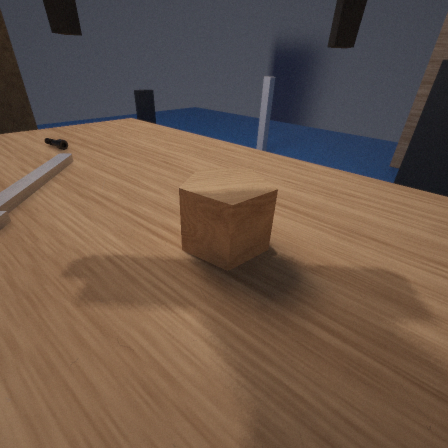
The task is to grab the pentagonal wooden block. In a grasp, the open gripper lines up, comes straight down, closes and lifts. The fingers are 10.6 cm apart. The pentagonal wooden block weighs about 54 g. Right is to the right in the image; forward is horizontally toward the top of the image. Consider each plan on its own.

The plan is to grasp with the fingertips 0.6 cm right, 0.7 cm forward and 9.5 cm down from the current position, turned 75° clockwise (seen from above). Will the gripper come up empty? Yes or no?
No

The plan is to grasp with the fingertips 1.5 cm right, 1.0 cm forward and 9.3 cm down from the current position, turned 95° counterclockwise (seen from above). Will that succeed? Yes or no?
Yes

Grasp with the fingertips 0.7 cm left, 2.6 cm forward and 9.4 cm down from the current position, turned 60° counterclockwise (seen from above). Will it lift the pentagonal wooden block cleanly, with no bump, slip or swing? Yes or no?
No
